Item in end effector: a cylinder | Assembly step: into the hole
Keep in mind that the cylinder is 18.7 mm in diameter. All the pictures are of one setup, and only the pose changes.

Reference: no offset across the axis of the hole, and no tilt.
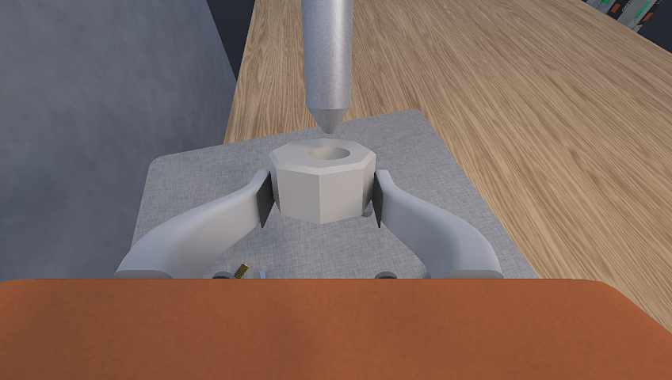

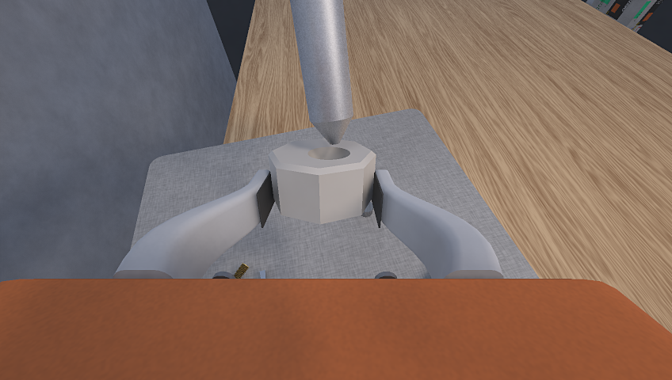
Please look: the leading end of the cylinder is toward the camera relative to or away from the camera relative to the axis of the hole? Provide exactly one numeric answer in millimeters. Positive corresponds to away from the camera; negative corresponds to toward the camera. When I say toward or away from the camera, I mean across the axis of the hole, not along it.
-1.0

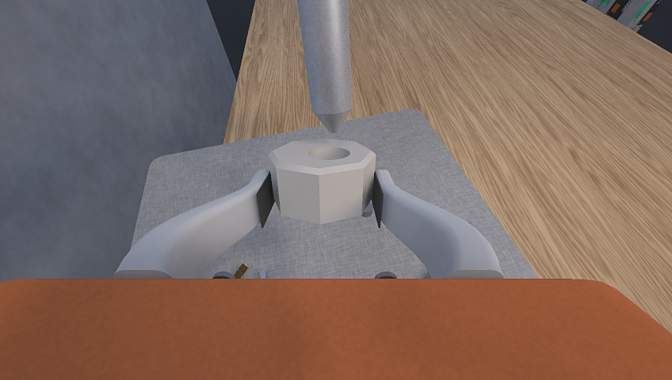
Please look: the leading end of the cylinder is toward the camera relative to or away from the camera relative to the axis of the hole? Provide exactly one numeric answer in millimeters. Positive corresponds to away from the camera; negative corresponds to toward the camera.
9.6

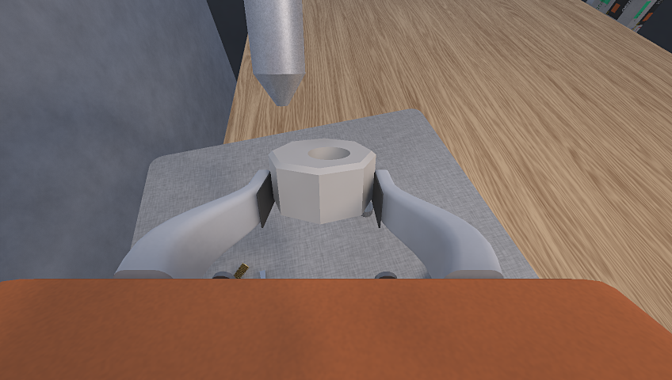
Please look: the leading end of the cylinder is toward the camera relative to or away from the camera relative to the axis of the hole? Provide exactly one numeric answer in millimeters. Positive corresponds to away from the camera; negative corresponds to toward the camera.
-7.4

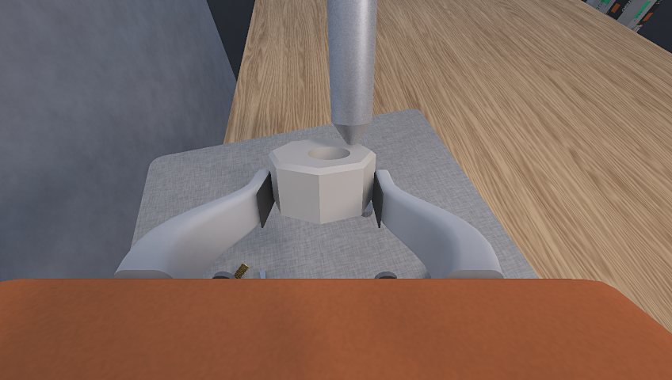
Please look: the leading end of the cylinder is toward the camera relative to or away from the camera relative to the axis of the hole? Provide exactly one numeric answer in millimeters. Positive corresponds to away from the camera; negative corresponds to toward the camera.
7.5

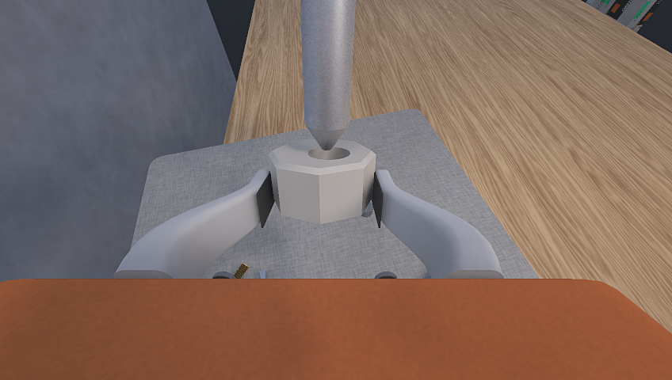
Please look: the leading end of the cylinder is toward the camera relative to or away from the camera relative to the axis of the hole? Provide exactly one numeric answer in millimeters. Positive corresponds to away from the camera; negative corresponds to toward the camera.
-1.9

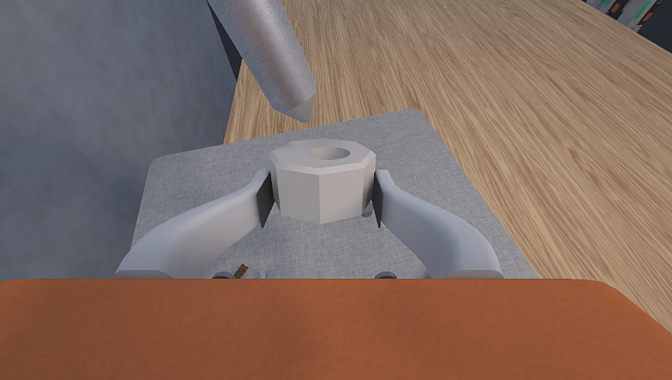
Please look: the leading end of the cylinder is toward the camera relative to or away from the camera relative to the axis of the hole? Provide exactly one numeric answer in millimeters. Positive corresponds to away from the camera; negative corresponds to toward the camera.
-5.3

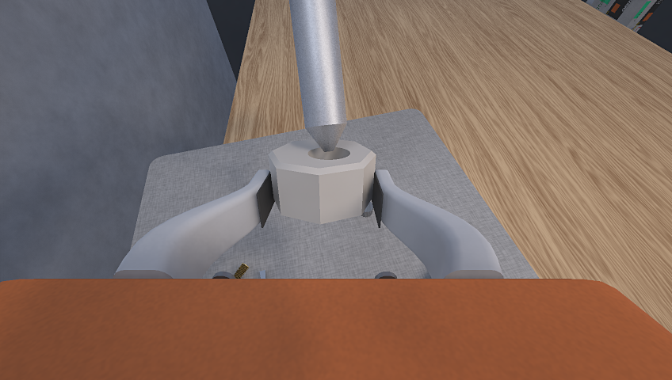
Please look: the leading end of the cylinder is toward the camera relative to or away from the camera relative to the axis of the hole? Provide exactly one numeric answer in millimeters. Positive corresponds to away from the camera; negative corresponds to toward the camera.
0.2
